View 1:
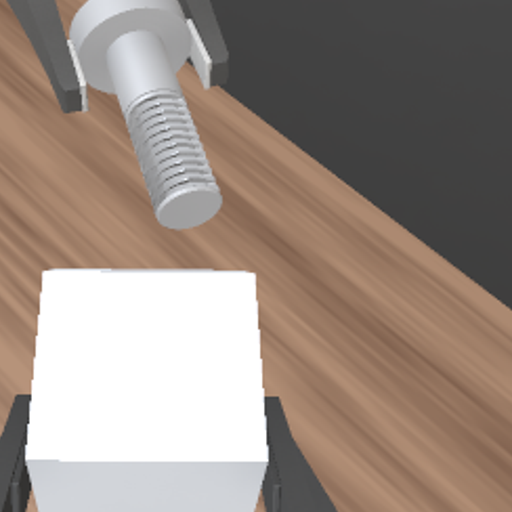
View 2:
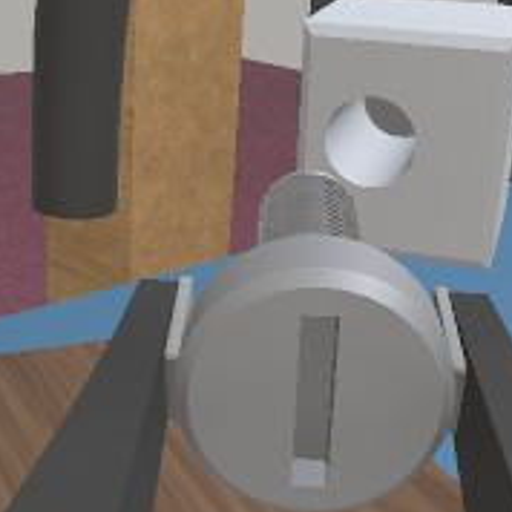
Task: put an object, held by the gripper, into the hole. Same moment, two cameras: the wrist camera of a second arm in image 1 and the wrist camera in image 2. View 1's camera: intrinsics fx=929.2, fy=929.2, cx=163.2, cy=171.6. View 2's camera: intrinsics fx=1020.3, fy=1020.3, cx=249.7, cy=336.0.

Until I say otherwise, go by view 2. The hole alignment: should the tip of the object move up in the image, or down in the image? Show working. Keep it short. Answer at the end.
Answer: Tip at (306, 215), hole at (370, 142)
Gap along the axis ≈ 30.4 mm
Pushed straight in, it lands at (347, 162)
Its miss has a component of 21.5 px down in the image
Scale that way ≈ 5.27 px/mm
Offset = 21.5 / 5.27 = 4.1 mm
Final answer: Up
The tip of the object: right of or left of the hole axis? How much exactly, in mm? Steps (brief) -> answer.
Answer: Tip at (306, 215), hole at (370, 142)
Gap along the axis ≈ 30.4 mm
Pushed straight in, it lands at (347, 162)
Its miss has a component of 21.3 px left
Scale that way ≈ 5.33 px/mm
Offset = 21.3 / 5.33 = 4.0 mm
Final answer: Left, 4.0 mm
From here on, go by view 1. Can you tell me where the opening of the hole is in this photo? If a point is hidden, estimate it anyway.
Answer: (174, 319)
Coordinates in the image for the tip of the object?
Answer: (190, 210)
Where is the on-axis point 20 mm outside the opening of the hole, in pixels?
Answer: (173, 237)
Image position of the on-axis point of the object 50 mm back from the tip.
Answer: (136, 55)
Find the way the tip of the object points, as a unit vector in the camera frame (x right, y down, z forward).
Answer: [0.26, 0.77, -0.58]
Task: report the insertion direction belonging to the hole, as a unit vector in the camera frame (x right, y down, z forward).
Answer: [0.00, 0.78, -0.63]
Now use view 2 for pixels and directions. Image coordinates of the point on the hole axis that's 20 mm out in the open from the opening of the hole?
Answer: (346, 174)
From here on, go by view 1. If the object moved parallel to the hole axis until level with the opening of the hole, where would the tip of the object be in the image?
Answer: (192, 330)
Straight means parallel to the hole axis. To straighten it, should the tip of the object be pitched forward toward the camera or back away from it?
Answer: The tip should be pitched forward toward the camera.
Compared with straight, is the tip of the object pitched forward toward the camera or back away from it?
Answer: The tip is pitched back away from the camera.
